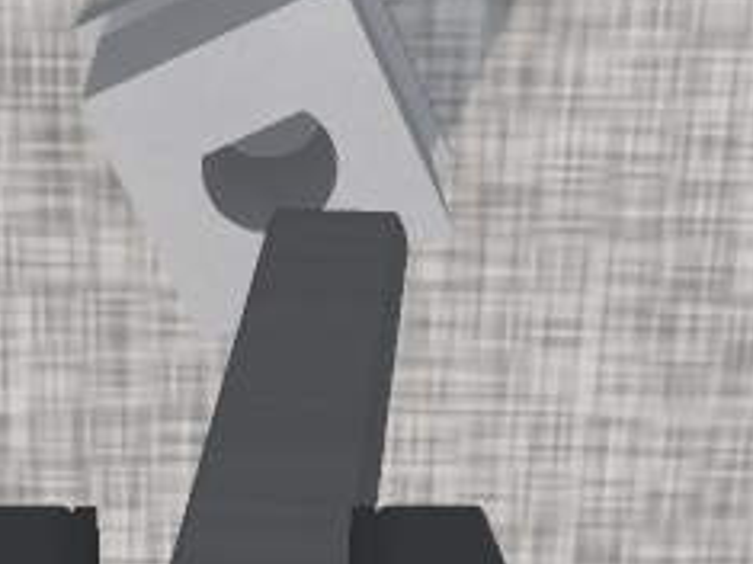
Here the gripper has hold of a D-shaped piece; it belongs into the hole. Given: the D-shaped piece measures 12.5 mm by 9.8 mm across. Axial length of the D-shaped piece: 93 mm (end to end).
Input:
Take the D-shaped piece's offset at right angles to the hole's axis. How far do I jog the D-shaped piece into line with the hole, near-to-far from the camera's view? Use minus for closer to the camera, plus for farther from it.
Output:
-2.2 mm

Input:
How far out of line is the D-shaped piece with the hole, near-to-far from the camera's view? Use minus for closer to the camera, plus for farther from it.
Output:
+2.2 mm

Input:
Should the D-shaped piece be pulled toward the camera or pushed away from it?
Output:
pulled

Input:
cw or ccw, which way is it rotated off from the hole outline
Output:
cw

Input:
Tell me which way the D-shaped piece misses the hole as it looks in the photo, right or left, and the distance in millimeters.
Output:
Right, 5.4 millimeters

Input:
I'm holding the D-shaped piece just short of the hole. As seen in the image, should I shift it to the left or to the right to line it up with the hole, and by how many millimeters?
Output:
To the left, 5.4 mm

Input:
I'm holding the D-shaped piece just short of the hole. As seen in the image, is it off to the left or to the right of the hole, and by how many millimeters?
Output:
To the right, 5.4 mm

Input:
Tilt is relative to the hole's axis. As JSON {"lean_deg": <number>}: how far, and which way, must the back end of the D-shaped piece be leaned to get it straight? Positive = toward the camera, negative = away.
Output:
{"lean_deg": 3.5}

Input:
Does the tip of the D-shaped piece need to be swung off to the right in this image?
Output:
No.

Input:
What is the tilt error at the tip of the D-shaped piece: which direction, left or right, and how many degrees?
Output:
Right, 7.2°

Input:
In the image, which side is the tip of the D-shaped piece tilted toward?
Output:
Right
